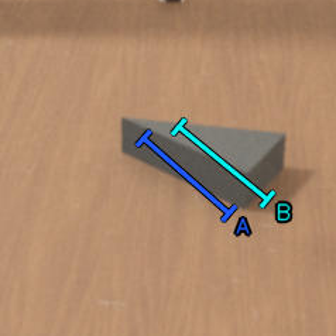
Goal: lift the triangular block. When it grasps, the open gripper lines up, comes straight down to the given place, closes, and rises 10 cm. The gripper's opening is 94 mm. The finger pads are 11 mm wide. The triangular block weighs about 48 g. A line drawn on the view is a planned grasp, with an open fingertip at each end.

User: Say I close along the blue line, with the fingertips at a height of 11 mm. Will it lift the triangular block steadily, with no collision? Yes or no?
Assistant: No
